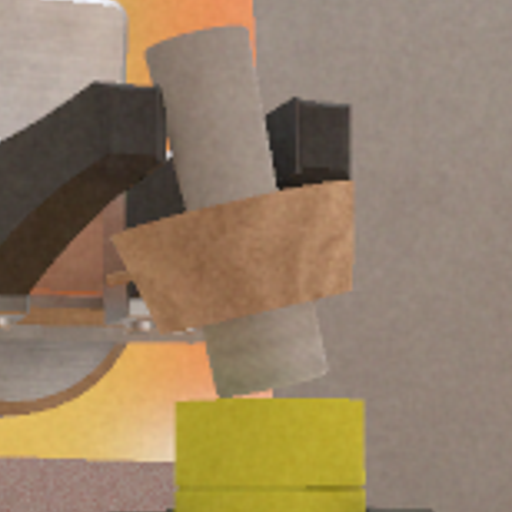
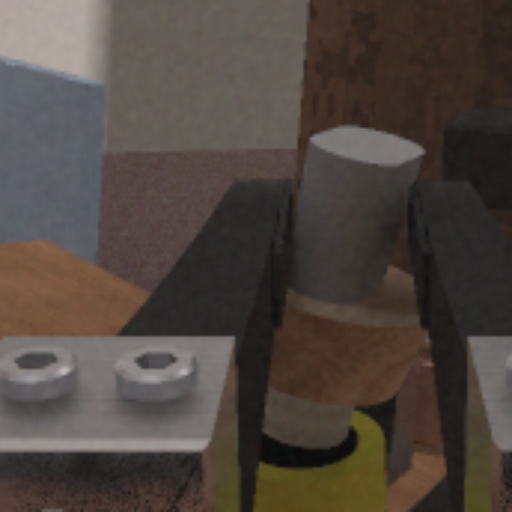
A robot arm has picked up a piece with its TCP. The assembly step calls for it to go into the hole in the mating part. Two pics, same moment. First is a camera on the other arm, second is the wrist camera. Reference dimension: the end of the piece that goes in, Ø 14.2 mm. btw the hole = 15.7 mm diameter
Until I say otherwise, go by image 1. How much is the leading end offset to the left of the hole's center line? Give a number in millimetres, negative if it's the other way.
-0.5
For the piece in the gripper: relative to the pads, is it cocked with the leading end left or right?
right
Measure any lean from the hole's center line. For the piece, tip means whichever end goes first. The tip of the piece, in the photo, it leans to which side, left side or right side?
right
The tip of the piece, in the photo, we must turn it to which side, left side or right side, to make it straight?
left
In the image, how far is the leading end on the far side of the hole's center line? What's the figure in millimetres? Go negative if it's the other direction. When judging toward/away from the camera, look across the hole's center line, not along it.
-0.4
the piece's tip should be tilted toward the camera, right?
yes
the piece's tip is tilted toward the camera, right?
no
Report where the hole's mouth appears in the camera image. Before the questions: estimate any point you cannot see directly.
(269, 402)
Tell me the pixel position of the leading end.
(273, 385)
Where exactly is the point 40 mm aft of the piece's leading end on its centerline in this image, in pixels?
(199, 60)
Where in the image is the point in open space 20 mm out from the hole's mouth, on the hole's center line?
(267, 240)
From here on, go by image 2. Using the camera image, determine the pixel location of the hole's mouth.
(300, 439)
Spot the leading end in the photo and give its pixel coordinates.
(297, 424)
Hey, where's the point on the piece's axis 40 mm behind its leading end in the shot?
(366, 154)
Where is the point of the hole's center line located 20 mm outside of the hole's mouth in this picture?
(298, 306)
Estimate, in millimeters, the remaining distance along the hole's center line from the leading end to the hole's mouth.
2.1 mm
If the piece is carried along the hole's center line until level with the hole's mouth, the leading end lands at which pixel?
(298, 437)
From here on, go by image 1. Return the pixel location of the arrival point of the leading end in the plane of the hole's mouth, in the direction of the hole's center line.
(273, 402)
